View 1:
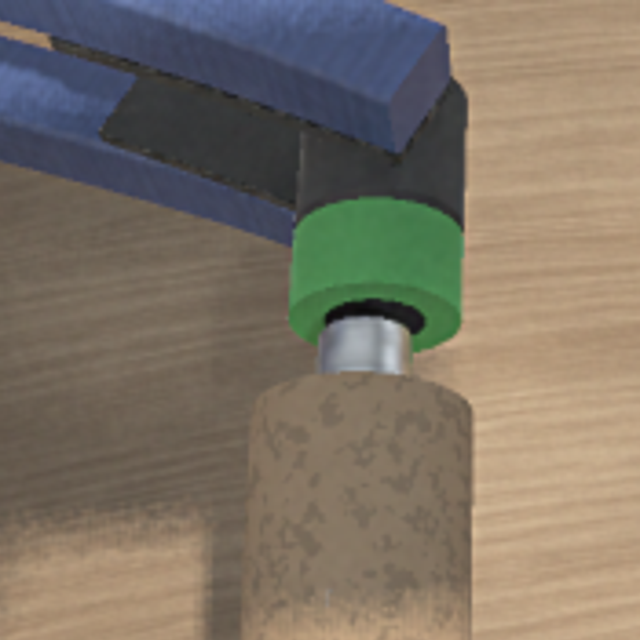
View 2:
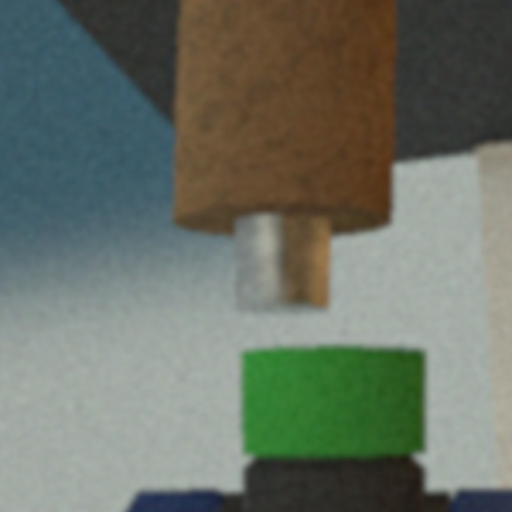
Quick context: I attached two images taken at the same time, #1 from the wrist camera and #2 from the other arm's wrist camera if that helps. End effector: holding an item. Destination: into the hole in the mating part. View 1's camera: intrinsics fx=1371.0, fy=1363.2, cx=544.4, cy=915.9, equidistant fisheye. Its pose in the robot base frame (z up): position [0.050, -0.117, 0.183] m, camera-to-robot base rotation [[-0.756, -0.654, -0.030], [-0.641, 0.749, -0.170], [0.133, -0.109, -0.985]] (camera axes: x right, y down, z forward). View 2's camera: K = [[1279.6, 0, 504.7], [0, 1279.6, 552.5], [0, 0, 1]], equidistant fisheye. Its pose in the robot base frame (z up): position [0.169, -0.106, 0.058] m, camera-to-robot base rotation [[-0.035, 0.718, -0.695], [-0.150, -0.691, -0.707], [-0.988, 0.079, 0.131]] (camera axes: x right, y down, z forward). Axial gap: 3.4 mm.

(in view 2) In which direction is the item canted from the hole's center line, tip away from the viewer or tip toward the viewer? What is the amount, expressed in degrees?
0°
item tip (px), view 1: (365, 336)
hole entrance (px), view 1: (374, 321)
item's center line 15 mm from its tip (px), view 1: (359, 510)
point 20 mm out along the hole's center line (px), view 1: (366, 545)
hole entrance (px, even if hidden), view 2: (333, 351)
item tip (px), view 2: (282, 309)
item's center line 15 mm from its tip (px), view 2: (284, 124)
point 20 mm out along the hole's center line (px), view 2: (336, 103)
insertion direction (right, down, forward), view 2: [0.00, 1.00, 0.09]
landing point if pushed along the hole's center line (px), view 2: (282, 352)
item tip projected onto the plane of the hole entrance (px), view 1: (367, 299)
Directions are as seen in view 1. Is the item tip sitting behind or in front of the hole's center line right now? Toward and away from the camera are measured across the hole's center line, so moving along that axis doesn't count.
in front
